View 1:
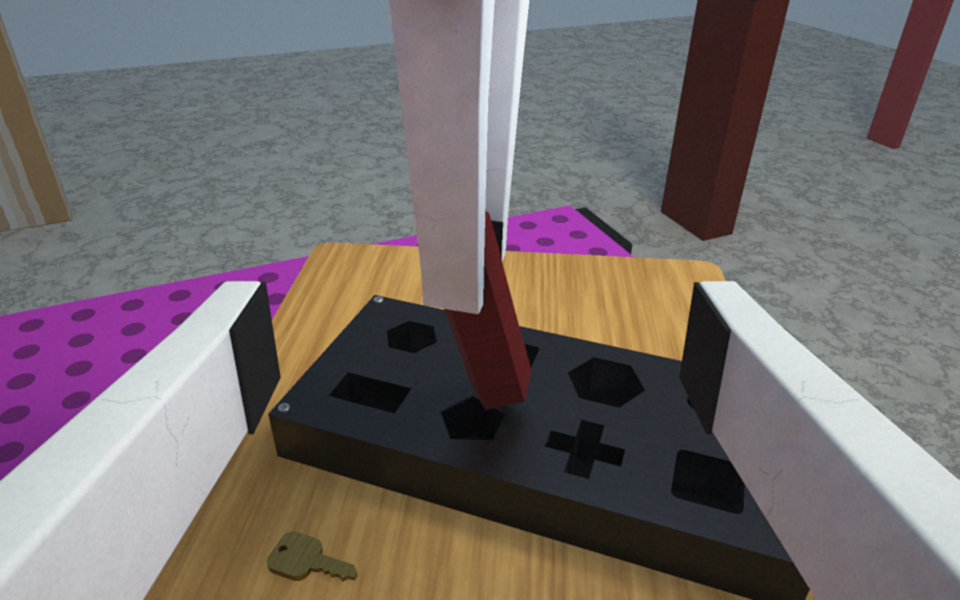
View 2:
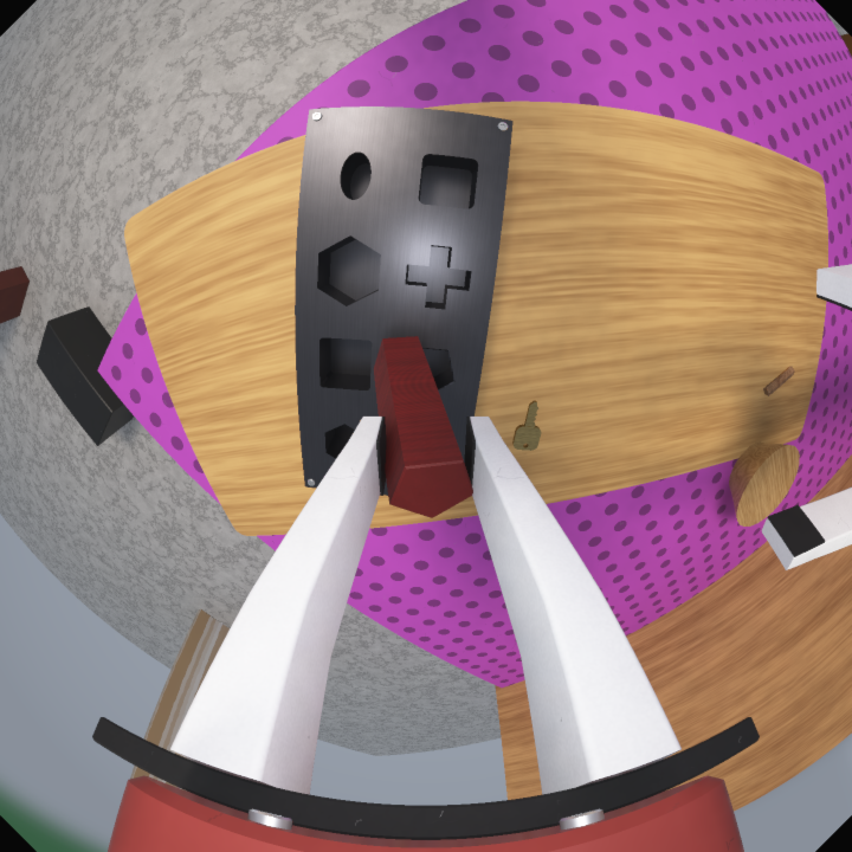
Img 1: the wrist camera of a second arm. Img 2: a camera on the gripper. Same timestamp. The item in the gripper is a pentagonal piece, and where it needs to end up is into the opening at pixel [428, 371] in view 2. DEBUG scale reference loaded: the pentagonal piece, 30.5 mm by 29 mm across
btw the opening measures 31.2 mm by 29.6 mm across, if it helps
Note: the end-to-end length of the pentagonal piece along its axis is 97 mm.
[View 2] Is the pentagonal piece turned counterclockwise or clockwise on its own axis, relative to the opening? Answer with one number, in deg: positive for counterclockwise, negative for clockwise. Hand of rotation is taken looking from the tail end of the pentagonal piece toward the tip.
5

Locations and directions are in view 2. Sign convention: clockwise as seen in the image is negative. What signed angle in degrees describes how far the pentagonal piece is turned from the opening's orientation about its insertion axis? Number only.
5

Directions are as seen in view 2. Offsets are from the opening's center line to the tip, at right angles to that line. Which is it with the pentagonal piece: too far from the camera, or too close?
Too close to the camera, 9.2 mm.

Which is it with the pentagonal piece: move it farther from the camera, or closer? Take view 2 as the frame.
Move it farther from the camera, 9.2 mm.

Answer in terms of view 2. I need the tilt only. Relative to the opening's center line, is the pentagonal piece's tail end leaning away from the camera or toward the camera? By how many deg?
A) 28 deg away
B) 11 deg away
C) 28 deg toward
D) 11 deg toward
B

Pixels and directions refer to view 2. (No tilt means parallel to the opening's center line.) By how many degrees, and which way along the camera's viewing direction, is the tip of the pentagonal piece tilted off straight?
11° toward the camera

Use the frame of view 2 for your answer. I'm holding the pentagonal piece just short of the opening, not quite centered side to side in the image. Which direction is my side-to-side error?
Leftward.

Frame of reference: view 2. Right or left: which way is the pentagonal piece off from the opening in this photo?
It's off to the left.

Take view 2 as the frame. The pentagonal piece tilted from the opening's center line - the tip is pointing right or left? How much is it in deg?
Left, 11 deg

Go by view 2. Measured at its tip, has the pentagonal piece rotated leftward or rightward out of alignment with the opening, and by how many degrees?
Leftward, 11°
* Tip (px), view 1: (502, 386)
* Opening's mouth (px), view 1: (472, 418)
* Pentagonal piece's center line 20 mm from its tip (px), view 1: (493, 358)
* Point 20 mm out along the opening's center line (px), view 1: (472, 387)
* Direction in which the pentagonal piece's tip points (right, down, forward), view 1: [0.23, 0.74, 0.64]
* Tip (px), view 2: (400, 358)
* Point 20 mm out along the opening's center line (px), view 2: (428, 382)
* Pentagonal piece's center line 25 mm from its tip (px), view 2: (406, 381)
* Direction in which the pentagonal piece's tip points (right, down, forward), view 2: [-0.17, -0.62, 0.77]
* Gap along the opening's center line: 9.9 mm
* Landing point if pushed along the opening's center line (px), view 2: (401, 353)
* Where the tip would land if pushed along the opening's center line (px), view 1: (501, 401)

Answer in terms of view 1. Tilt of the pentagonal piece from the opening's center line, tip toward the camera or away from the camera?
Away
